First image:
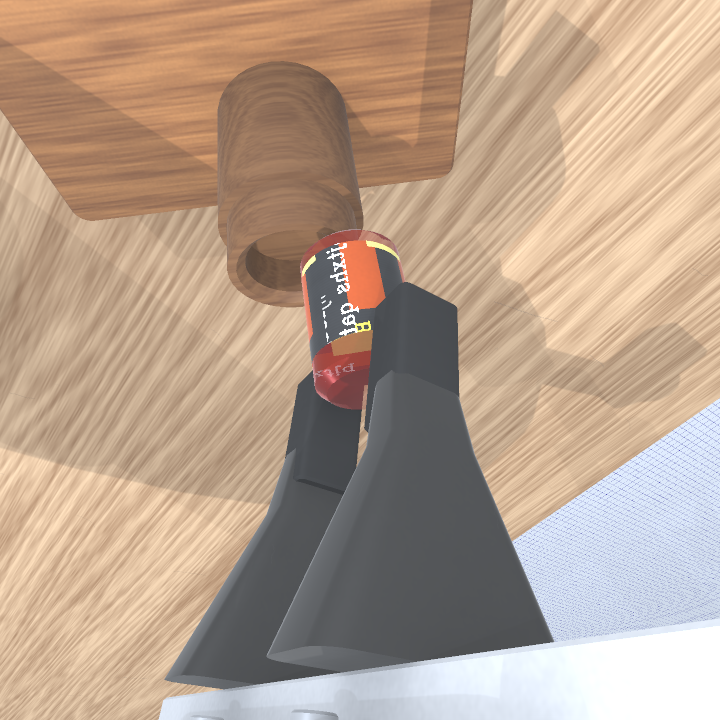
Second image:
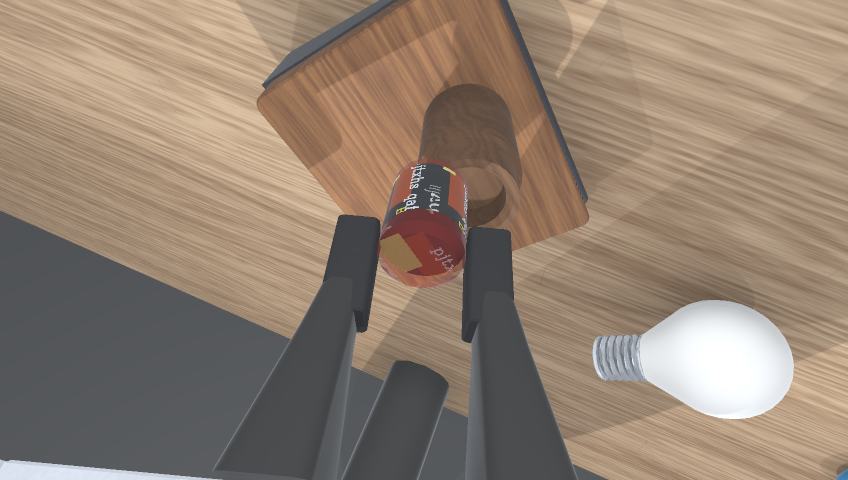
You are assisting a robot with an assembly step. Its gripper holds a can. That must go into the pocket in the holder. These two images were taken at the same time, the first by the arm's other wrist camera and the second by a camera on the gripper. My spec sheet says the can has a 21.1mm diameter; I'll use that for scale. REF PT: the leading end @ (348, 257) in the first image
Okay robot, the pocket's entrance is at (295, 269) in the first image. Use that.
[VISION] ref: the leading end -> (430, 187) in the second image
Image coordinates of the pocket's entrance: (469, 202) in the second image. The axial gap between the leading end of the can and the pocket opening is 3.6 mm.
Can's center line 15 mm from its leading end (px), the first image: (359, 314)
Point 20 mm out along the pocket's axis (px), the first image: (301, 345)
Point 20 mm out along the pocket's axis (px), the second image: (470, 245)
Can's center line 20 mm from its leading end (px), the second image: (424, 230)
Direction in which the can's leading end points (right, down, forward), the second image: [0.09, -0.63, 0.77]
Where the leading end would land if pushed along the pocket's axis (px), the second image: (431, 180)
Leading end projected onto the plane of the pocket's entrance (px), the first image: (346, 244)

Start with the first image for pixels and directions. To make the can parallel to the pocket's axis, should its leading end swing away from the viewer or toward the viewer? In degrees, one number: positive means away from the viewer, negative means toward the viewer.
-1.0

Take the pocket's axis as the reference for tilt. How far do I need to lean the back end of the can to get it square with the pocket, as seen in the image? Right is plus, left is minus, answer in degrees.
-1.7°

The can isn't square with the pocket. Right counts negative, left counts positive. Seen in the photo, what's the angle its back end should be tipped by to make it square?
1.7°

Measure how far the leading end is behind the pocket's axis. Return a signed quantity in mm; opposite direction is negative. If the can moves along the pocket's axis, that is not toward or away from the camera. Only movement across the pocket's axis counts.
-7.0
